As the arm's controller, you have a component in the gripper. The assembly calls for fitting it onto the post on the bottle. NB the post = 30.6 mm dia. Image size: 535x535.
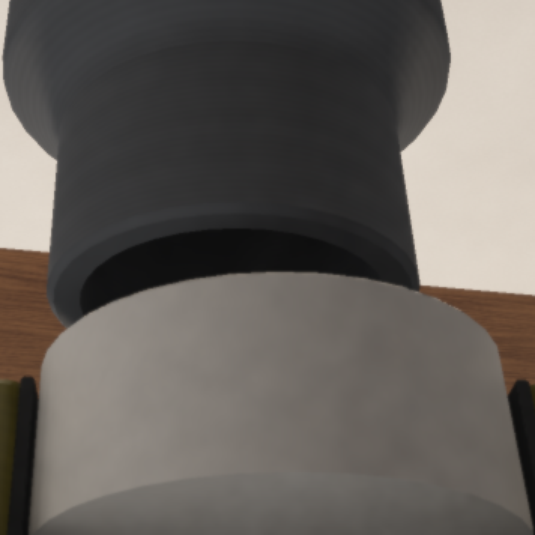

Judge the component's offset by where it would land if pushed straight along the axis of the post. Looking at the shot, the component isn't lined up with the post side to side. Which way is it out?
Right

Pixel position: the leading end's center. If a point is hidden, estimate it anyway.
[268, 377]

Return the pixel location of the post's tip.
[232, 304]

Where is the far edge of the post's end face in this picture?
[236, 377]

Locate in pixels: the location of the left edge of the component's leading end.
[44, 382]

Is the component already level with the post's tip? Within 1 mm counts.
No

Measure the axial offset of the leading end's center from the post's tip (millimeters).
6 mm

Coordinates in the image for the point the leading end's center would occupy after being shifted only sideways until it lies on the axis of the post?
[234, 379]

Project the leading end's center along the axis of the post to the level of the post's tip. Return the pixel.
[264, 303]
